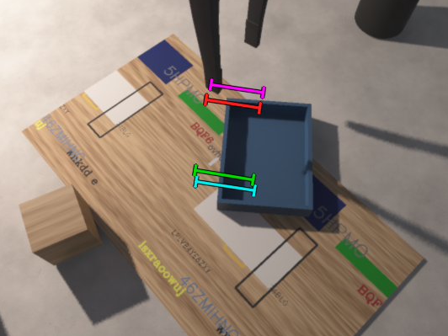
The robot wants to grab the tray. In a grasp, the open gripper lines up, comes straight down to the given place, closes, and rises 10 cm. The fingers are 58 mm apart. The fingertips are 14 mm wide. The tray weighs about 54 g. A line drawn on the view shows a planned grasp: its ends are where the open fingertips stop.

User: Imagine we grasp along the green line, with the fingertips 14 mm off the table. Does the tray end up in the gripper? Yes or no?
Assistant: Yes
